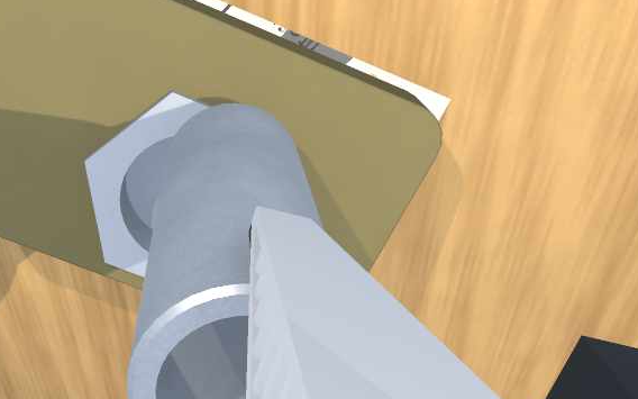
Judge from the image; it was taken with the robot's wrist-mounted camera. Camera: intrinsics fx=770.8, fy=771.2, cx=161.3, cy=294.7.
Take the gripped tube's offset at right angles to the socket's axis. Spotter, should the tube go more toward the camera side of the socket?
No

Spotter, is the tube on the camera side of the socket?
Yes

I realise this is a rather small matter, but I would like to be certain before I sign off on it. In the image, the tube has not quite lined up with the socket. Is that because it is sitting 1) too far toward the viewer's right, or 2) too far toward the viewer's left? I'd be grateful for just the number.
1
